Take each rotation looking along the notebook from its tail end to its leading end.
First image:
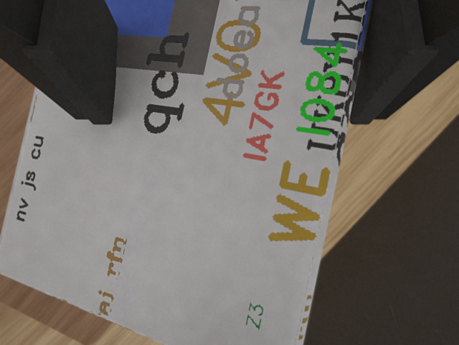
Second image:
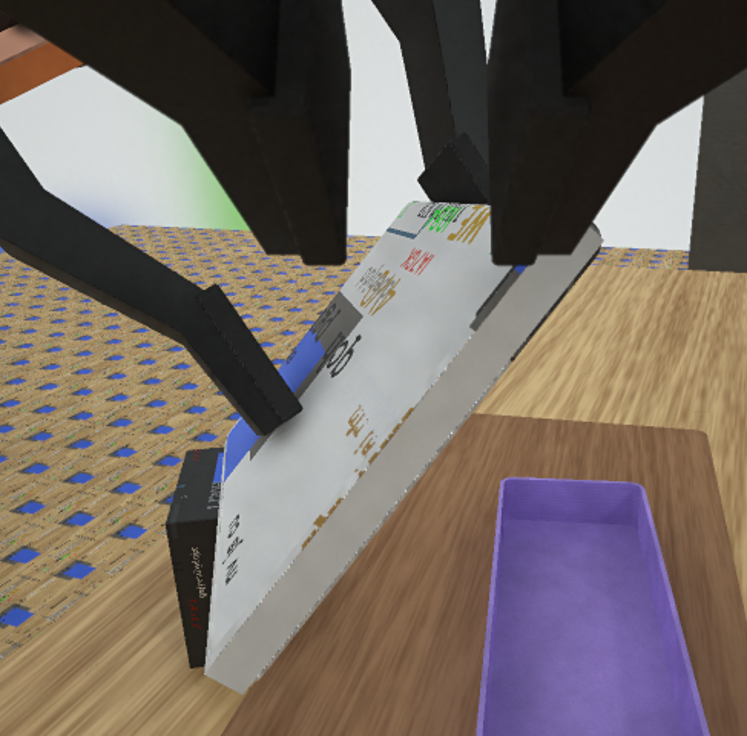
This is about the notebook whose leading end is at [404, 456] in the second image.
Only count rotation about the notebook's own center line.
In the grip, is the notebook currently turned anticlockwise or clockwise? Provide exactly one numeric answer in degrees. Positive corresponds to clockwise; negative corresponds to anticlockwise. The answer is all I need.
21

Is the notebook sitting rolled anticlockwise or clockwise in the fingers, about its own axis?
Clockwise

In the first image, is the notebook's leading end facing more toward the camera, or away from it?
Away
